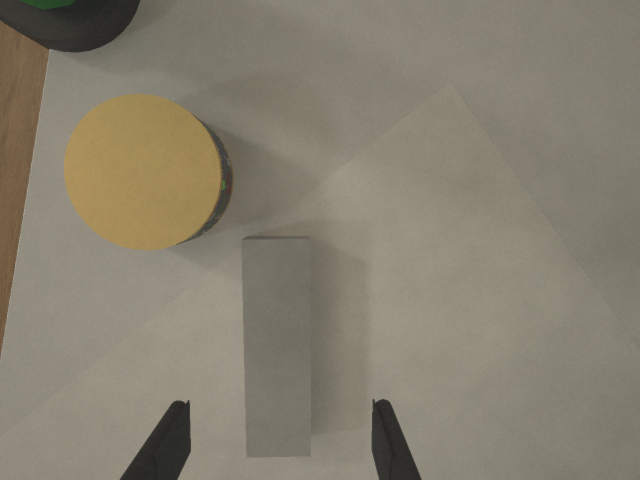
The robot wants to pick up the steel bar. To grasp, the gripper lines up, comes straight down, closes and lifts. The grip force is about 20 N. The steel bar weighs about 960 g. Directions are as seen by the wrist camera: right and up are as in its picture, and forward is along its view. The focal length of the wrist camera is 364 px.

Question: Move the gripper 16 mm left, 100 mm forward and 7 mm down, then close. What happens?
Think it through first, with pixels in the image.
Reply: Open fingertips: (220, 359) and (326, 358)
Their height above the table: 8 mm
Way in: clear.
The fingers overlap it by 13 mm from their tips.
Width at the pads: 41 mm
Once gripped, the pads press on it head-on.
Weight: about 960 g
Center of mass: (278, 344), 11 mm horizontally from the middle of where it's gripped
The pads can hold that.
Answer: It's held firmly, and lifts cleanly.
